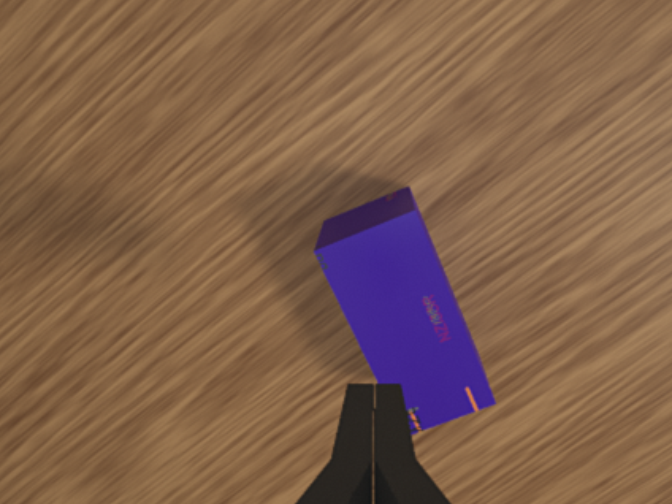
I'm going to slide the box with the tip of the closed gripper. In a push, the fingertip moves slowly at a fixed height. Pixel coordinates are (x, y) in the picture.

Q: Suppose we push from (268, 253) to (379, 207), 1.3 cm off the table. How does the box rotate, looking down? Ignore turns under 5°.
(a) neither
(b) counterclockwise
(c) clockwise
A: c
